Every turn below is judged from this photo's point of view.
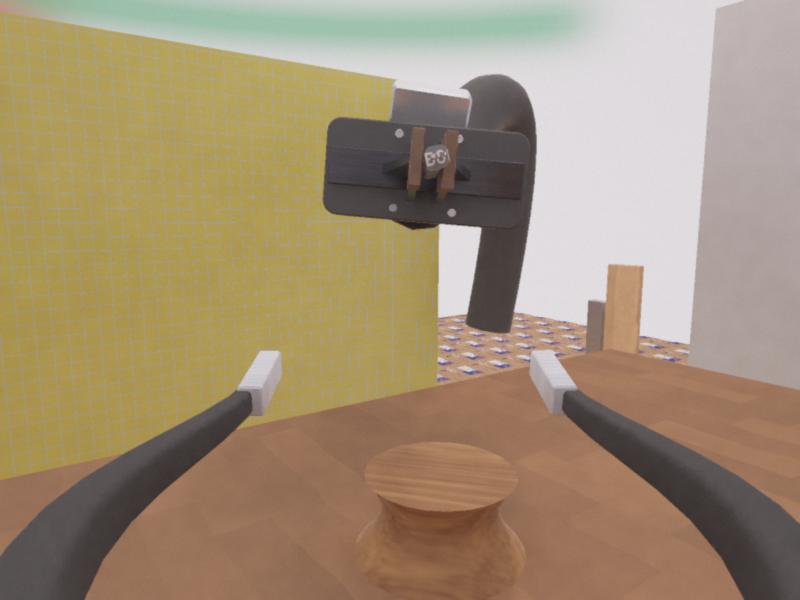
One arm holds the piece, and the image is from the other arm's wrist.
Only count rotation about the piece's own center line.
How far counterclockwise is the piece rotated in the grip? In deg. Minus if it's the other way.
17
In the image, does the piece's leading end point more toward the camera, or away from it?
Toward
